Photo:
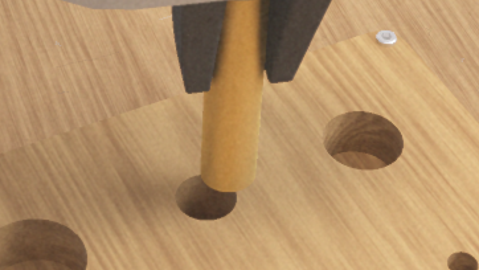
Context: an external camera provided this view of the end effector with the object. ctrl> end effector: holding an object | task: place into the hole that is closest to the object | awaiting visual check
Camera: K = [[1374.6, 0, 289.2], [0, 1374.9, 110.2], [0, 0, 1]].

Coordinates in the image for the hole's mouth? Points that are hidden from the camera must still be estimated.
(206, 197)
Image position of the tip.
(227, 177)
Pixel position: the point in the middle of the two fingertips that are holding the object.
(234, 65)
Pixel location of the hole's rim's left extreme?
(175, 195)
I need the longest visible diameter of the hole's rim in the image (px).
61
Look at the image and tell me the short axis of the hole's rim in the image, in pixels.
46
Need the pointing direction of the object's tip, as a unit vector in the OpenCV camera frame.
[-0.07, 0.74, 0.67]
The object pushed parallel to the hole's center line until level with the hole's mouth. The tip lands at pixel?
(226, 193)
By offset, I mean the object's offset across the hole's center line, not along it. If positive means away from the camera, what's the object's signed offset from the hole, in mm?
+1.6 mm
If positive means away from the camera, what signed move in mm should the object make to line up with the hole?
-1.6 mm
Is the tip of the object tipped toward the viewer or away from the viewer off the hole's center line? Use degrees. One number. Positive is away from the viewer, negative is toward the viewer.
-2
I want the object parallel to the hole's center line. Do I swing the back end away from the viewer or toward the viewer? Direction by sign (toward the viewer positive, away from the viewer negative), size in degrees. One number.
2
